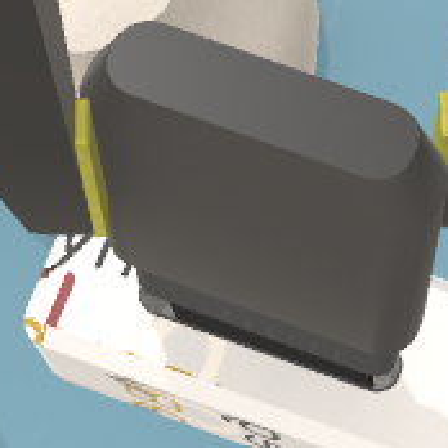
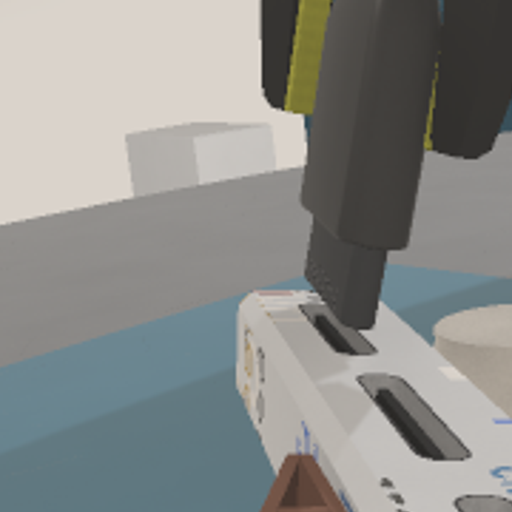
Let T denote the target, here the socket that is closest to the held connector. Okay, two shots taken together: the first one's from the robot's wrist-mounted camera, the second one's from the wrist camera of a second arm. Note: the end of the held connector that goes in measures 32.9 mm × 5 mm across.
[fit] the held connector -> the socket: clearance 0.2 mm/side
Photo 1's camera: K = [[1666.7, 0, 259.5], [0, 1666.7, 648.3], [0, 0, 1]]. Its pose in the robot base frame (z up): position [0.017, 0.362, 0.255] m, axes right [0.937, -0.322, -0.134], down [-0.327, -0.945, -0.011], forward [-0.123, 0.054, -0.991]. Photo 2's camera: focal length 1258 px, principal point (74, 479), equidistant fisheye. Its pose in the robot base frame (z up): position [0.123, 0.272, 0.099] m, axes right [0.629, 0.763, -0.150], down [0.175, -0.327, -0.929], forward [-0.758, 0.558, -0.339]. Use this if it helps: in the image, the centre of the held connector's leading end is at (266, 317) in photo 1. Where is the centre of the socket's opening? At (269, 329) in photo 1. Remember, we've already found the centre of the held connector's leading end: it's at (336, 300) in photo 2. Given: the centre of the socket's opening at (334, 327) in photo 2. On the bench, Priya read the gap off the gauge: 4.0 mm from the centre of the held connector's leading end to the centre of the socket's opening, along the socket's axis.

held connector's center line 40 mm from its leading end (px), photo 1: (262, 136)
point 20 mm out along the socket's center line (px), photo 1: (253, 268)
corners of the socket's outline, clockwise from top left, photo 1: (153, 265), (403, 353), (387, 393), (137, 305)
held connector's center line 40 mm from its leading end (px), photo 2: (380, 29)
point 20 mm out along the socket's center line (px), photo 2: (340, 191)
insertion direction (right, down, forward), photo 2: [0.01, 0.94, 0.33]
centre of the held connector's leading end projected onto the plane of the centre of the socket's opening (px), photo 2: (335, 327)
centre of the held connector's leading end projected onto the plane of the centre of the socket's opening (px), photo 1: (269, 329)

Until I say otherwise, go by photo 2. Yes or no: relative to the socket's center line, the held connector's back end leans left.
no

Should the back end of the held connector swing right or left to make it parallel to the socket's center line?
left

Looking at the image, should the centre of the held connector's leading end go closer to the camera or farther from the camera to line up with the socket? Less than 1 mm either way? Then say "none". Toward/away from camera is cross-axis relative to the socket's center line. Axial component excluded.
none

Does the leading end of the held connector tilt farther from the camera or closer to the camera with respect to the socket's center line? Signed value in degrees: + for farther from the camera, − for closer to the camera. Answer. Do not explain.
1

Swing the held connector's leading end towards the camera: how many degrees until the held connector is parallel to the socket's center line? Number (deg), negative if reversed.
1

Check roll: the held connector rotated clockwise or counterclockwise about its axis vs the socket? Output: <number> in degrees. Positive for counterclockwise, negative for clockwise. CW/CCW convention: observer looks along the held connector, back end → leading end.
0

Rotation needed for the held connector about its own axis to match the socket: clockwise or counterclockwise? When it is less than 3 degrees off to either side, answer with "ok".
ok

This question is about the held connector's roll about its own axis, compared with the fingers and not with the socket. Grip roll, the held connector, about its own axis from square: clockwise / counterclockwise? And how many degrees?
clockwise, 23 degrees
